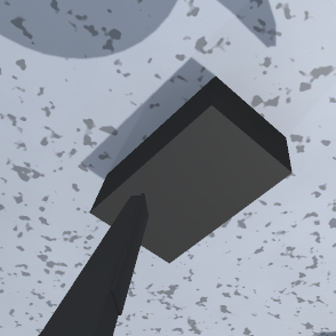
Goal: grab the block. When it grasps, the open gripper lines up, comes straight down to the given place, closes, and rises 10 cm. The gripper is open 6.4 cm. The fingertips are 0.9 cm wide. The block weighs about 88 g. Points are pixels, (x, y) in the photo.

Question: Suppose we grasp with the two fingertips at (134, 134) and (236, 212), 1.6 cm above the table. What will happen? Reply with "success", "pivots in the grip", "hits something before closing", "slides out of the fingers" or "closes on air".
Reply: success
